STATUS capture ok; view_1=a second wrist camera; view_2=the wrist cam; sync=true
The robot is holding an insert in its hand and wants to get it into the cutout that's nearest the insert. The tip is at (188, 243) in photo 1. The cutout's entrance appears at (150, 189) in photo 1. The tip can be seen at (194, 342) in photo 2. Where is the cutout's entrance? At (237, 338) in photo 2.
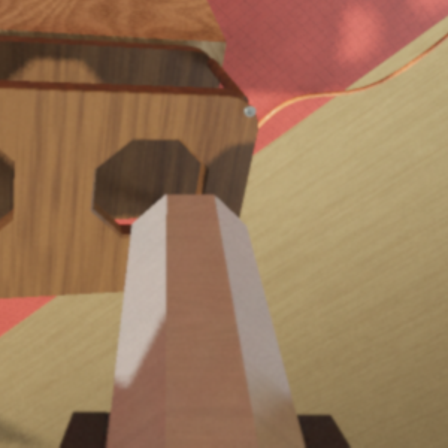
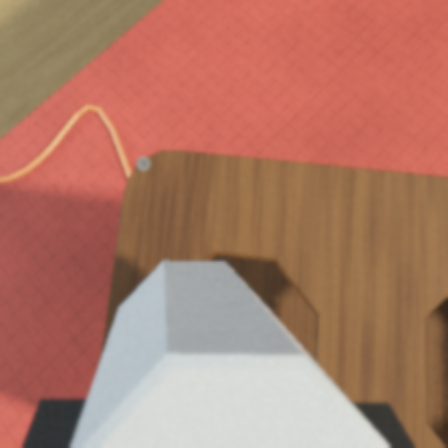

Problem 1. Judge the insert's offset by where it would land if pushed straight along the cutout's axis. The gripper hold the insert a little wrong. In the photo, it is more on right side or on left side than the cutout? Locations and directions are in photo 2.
Left side

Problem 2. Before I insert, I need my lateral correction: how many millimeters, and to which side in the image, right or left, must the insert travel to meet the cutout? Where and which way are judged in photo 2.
7.1 mm, right

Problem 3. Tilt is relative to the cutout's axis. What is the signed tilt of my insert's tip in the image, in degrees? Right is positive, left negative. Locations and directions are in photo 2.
-12.0°

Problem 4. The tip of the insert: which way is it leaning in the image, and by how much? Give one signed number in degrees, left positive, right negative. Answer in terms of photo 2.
12.0°

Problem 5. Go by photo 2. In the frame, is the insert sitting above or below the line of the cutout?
Above

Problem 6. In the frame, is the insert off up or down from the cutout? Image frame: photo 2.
up

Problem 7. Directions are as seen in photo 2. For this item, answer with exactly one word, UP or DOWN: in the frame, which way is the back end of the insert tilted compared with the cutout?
DOWN

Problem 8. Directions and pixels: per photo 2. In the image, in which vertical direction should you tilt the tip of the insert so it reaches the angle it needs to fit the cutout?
Down
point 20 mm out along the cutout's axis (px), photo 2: (228, 344)
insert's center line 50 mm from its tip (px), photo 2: (206, 400)
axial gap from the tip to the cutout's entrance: 31.4 mm
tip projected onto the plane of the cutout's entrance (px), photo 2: (212, 334)
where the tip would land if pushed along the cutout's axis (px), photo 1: (168, 189)

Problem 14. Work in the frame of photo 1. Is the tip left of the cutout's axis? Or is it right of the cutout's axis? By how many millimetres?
right, 6.5 mm

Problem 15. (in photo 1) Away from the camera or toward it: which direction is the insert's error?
Away from the camera.

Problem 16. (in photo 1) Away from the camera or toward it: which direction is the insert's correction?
Toward the camera.
